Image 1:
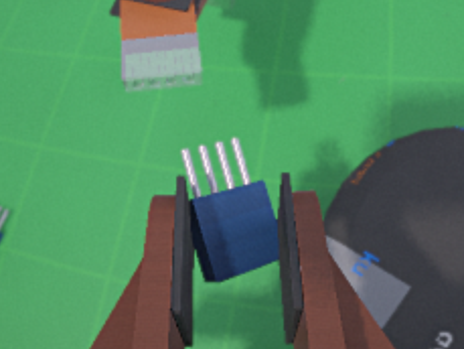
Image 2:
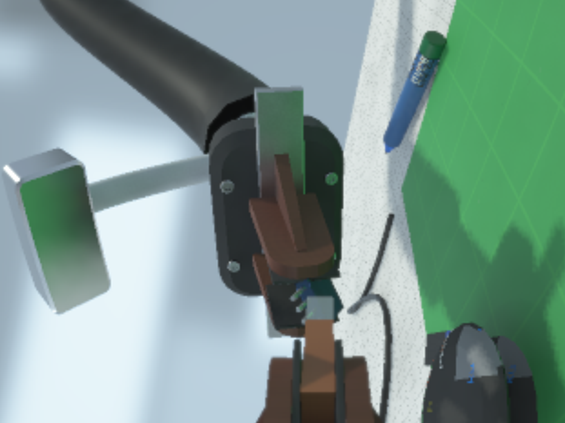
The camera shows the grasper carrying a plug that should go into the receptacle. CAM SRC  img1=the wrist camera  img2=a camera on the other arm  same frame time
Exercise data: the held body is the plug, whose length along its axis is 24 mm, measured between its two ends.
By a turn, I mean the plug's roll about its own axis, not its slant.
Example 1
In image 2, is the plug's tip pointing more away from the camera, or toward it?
toward
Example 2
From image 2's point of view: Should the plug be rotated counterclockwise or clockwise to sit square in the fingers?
clockwise
